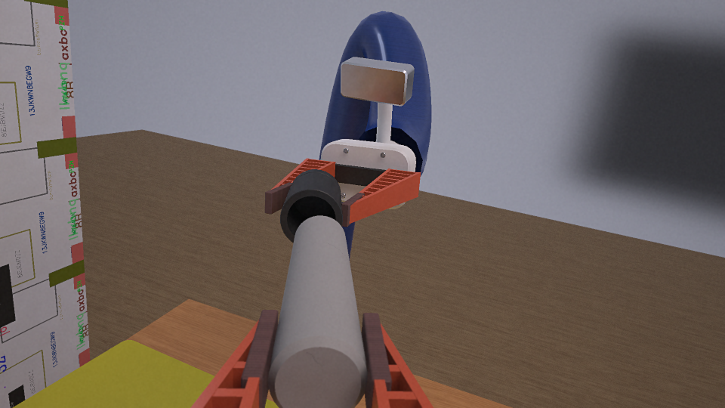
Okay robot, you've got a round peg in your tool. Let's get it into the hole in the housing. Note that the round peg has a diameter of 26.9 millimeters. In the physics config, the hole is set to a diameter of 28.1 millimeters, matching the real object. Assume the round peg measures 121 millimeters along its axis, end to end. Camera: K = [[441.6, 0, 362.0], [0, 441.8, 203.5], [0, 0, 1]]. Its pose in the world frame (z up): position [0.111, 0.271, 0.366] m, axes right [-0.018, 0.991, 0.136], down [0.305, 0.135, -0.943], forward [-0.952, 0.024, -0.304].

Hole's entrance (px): (311, 219)
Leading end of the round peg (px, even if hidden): (320, 239)
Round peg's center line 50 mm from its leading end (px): (319, 277)
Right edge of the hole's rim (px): (335, 222)
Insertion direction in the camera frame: [-0.06, -0.27, 0.96]
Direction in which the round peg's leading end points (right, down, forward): [-0.09, -0.24, 0.97]
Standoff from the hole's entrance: 23.0 mm
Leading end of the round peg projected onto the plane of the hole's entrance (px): (321, 225)
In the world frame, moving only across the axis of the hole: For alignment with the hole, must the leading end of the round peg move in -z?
No
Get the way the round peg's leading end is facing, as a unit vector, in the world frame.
[-0.99, -0.10, -0.08]
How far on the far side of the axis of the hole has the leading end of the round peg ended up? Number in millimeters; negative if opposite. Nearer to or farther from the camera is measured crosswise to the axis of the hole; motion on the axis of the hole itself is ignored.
2.8
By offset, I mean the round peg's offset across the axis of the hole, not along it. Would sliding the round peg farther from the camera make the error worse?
Yes
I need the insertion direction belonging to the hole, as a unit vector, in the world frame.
[-1.00, -0.08, -0.05]
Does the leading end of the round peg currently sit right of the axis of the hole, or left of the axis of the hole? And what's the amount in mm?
Right, 6.0 mm
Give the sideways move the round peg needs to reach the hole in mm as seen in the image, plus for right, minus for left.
-6.0 mm
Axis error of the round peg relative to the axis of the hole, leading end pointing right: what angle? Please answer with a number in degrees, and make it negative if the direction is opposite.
-1
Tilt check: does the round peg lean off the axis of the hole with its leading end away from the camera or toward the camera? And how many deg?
Away, 1°
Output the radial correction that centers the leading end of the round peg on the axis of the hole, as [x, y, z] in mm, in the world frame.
[0.3, -6.0, 2.8]
